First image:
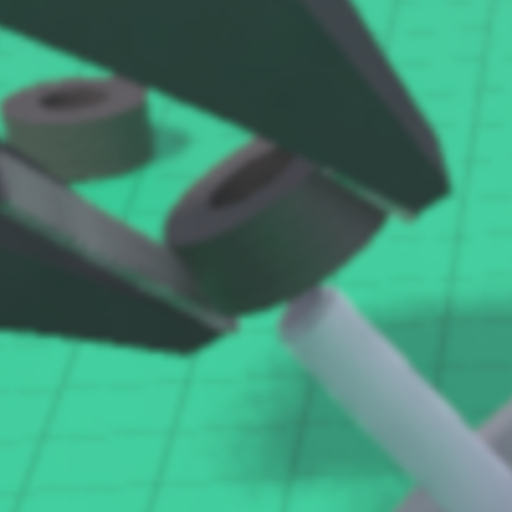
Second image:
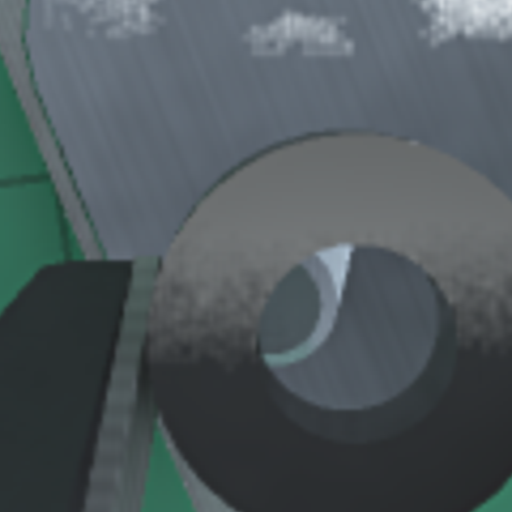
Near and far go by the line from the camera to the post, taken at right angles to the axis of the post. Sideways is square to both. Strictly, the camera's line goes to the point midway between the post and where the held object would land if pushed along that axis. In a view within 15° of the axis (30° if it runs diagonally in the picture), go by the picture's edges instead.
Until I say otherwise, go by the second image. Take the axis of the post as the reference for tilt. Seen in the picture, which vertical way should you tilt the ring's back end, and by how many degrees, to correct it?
Down, 5.4°
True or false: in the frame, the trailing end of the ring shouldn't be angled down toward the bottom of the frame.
False
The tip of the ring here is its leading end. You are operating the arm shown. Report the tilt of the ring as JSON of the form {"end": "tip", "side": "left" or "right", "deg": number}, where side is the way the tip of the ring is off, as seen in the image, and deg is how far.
{"end": "tip", "side": "left", "deg": 5.9}
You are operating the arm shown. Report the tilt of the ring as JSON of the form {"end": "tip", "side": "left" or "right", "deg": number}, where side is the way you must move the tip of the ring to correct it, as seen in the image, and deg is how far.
{"end": "tip", "side": "right", "deg": 5.9}
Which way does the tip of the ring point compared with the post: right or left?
Left
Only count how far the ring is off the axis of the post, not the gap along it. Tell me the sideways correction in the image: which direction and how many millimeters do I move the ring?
Left, 4.3 mm
